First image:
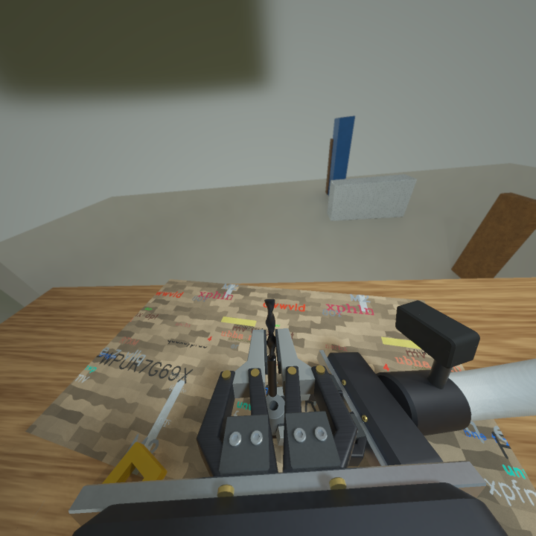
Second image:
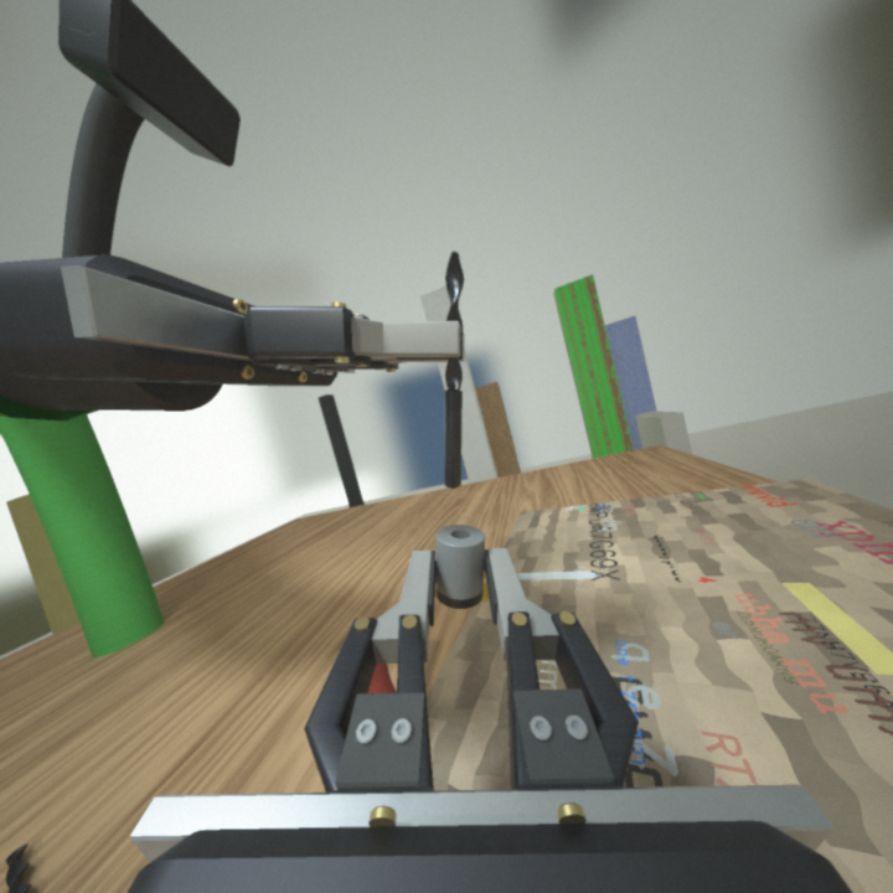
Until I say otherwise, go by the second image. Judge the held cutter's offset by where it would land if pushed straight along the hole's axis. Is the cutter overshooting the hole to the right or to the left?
left
